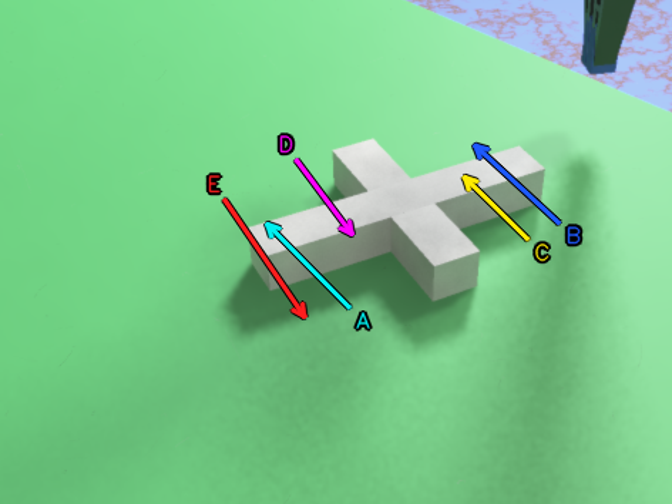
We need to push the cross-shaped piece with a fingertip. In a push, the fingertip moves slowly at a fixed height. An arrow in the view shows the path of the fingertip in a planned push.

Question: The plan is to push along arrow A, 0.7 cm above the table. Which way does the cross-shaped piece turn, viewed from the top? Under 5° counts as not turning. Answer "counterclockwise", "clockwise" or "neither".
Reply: clockwise
